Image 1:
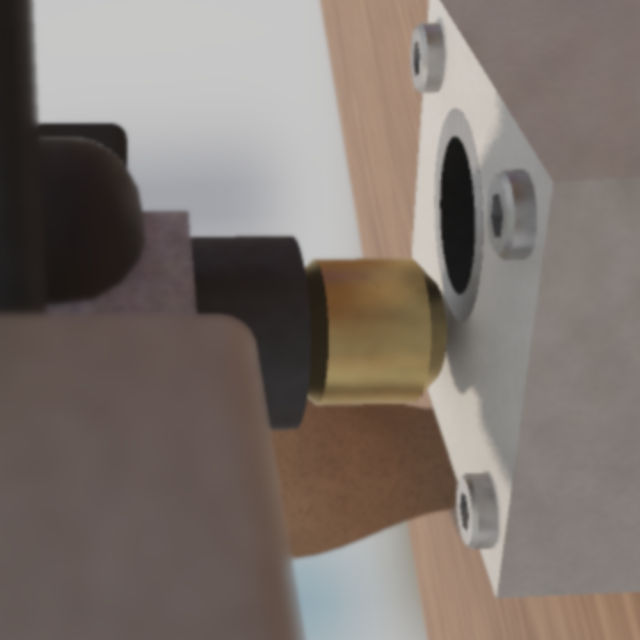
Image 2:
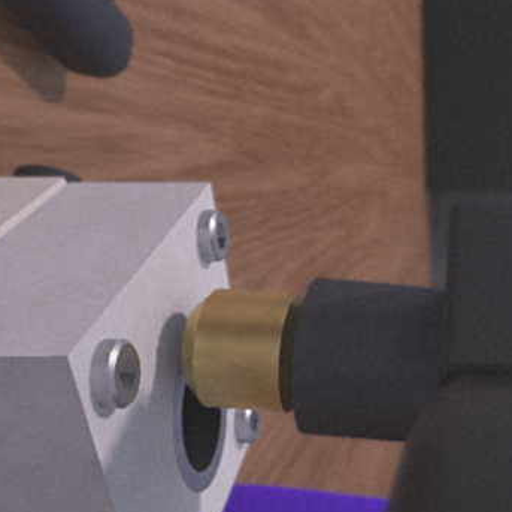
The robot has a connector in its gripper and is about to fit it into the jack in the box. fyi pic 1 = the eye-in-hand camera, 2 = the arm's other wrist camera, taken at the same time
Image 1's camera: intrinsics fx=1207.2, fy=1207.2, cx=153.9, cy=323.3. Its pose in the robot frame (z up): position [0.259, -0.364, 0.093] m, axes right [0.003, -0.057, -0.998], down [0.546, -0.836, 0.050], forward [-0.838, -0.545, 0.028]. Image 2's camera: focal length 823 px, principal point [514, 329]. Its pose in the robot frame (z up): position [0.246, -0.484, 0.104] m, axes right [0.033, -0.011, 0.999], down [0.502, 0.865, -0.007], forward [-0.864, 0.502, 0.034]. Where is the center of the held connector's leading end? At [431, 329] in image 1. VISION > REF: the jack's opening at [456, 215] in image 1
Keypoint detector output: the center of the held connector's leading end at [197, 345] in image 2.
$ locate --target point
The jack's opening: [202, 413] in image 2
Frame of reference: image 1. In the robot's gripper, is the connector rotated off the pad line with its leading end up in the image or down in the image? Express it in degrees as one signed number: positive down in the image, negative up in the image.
0

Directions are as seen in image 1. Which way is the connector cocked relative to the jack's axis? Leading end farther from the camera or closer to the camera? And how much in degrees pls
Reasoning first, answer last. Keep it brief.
If it were straight, the connector would be seen about 79° from end-on
It's seen about 74° from end-on
Its tail end leans 79 - 74 = 5° closer to the camera, so its leading end points farther from the camera
Final answer: 5° farther

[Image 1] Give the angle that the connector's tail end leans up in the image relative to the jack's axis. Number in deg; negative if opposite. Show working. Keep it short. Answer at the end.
Leading end at [431, 329]
10 mm back along its center line: [332, 331]
If it were straight, that would be at [331, 334]
The difference has a component of 3.4 px up in the image
At about 10.03 px/mm, that's 3.4 / 10.03 = 0.3 mm
Its tail end leans asin(0.3 / 10) = 2° that way, so its leading end points down in the image
Final answer: +2

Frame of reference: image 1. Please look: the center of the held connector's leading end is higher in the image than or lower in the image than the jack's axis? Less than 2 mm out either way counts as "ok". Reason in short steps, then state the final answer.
Leading end at [431, 329], jack at [456, 215]
Gap along the axis ≈ 2.0 mm
Pushed straight in, it lands at [452, 328]
Its miss has a component of 112.8 px down in the image
Scale that way ≈ 10.23 px/mm
Offset = 112.8 / 10.23 = 11.0 mm
Final answer: Lower

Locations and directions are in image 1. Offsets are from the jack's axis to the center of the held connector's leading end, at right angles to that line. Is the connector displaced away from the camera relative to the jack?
Yes

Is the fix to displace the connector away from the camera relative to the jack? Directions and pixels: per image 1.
No

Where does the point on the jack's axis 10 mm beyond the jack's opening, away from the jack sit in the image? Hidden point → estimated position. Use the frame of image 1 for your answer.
[352, 221]

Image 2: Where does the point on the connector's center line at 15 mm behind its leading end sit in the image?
[320, 356]

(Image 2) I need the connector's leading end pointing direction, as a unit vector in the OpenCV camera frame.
[-1.00, -0.08, -0.02]

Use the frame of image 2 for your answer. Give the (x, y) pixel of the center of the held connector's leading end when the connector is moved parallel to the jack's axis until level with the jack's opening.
[180, 346]

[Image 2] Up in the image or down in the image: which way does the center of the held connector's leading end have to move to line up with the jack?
Down

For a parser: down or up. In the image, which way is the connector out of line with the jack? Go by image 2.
up
